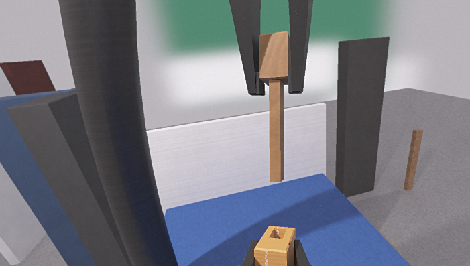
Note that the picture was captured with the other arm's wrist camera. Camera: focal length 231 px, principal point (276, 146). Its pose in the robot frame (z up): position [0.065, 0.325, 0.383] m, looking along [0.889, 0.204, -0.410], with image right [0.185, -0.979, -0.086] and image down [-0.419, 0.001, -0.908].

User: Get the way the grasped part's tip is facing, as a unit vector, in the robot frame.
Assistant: [-0.39, 0.00, -0.92]
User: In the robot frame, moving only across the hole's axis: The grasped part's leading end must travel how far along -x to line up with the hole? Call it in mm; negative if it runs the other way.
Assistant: 0.7
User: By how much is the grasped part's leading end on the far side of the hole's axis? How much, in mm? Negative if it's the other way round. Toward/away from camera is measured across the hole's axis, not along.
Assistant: 0.8
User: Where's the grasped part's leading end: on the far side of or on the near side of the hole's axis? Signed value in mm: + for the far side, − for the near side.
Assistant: 0.8
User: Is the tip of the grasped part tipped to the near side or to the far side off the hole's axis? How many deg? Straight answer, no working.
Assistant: Near side, 1°
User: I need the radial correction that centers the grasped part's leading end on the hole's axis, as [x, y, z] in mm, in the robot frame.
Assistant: [-0.7, -0.3, 0.3]
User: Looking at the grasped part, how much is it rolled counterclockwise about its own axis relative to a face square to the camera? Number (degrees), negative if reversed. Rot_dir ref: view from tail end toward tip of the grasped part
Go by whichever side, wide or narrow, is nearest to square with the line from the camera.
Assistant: -13
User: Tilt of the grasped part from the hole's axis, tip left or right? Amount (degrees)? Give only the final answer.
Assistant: 0°
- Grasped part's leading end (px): (277, 180)
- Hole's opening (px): (277, 233)
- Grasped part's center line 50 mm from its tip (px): (276, 103)
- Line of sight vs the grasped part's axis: 80°
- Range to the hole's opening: 16.3 cm
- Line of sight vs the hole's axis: 67°
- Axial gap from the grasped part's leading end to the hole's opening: 35.4 mm
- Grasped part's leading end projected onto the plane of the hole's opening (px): (277, 232)
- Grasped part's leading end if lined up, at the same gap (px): (277, 180)
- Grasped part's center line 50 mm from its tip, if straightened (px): (276, 103)
